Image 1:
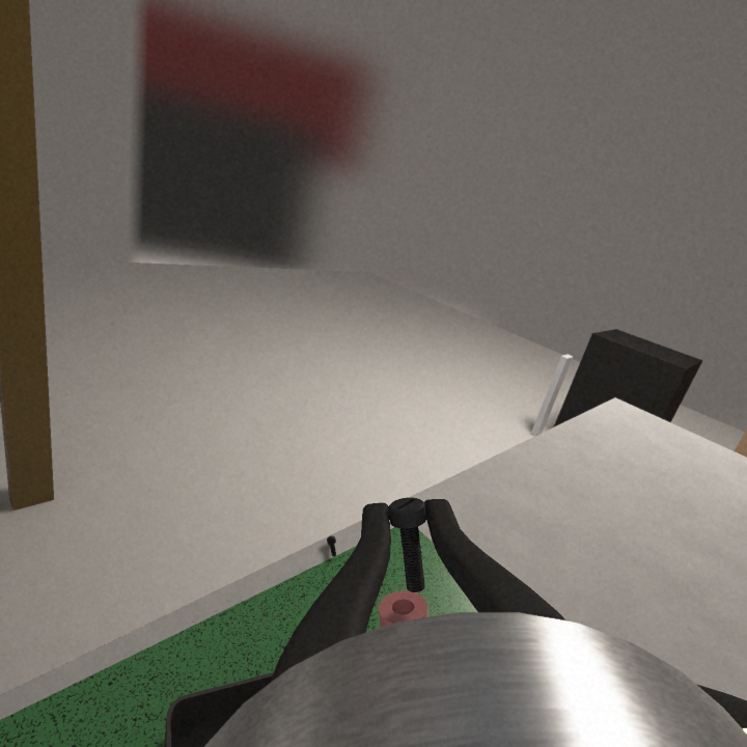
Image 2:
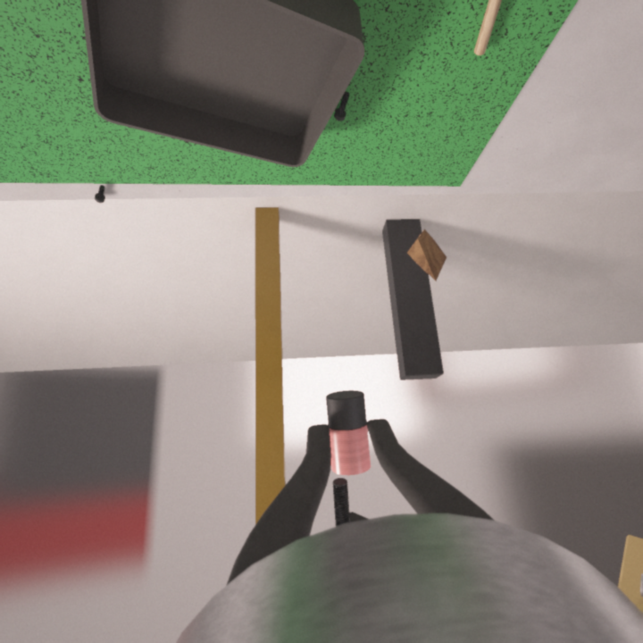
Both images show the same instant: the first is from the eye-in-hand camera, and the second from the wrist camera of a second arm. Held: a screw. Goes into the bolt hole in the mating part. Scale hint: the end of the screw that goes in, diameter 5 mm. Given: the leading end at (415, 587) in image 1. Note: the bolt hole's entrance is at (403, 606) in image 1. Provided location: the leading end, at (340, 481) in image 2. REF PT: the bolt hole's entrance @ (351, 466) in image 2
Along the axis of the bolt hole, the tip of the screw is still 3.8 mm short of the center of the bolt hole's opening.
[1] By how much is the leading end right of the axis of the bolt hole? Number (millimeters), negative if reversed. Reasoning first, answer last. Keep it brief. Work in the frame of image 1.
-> Leading end at (415, 587), bolt hole at (403, 606)
Gap along the axis ≈ 3.8 mm
Pushed straight in, it lands at (416, 600)
Its miss has a component of 13.9 px right
Scale that way ≈ 3.8 px/mm
Offset = 13.9 / 3.8 = 3.7 mm
Answer: 3.7
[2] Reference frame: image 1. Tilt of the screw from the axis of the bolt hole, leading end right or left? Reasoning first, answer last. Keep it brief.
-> Leading end at (415, 587)
20 mm back along its center line: (407, 514)
If it were straight, that would be at (411, 517)
The difference has a component of 4.0 px left
At about 3.88 px/mm, that's 4.0 / 3.88 = 1.0 mm
Its back end leans asin(1.0 / 20) = 3° that way, so its leading end points right
Answer: right
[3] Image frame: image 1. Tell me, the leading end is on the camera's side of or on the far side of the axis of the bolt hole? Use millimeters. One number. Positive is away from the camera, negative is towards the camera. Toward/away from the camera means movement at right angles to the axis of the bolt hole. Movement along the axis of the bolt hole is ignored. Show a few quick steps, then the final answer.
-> Image 1: leading end at (415, 587), bolt hole at (403, 606)
Image 2: leading end at (340, 481), bolt hole at (351, 466)
Let g be the gap along the axis, d the offset away from image 1's camera, and s the offset to the right in image 1
s ≈ 3.7 mm
In image 1 it looks 4.4 mm out along the axis: 0.79 g + 0.61 d - 0.01 s = 4.4
In image 2 it looks 4.1 mm out along the axis: 0.93 g - 0.23 d + 0.3 s = 4.1
Solving: g = 3.8 mm, d = 2.4 mm
Answer: 2.4
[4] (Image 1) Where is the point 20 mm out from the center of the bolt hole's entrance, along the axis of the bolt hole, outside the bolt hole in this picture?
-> (398, 536)
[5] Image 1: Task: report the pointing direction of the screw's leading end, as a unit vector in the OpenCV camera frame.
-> [0.12, 0.99, 0.10]
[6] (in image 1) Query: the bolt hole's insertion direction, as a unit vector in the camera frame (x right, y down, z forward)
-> [0.07, 0.98, 0.17]
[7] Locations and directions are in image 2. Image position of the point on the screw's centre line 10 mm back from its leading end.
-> (341, 510)
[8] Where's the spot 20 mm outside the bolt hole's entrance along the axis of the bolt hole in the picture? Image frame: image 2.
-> (356, 527)
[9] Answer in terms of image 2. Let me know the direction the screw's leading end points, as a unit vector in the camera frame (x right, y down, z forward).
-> [-0.06, -0.99, -0.11]
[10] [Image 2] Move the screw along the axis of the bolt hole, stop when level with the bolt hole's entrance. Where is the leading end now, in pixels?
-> (338, 469)
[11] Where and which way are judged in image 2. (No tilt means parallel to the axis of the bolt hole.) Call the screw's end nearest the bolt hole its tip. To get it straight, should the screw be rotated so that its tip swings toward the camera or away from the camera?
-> Away from the camera
